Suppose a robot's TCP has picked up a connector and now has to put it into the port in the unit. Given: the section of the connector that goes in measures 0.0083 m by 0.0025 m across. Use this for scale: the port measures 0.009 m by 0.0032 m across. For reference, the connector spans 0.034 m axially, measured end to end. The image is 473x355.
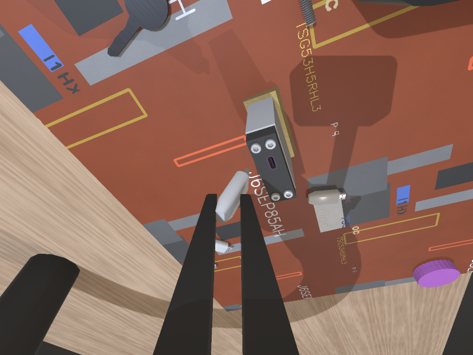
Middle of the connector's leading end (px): (247,173)
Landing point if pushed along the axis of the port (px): (247,167)
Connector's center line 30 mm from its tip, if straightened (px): (244,212)
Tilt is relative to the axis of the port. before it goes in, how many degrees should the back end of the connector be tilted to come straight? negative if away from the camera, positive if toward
+1.9°
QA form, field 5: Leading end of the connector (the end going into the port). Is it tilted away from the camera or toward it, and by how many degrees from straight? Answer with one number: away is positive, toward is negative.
-1.9°
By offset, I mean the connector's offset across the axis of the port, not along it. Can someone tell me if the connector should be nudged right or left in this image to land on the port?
It should be nudged right.
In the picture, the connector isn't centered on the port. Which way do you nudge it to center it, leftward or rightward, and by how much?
Rightward, 14.2 mm
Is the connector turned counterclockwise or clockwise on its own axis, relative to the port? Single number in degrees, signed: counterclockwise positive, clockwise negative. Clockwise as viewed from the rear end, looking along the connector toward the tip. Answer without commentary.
-23.9
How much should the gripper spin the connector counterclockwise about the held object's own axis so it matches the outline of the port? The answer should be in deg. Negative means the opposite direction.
23.9
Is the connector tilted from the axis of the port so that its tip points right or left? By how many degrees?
Right, 20.0 deg
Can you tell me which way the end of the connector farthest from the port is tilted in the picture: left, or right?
Left
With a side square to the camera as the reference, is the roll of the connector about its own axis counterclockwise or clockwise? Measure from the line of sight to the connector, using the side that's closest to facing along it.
Counterclockwise
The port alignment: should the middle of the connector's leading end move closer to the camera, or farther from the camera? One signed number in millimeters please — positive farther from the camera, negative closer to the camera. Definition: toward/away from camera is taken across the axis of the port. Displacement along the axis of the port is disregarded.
-3.7
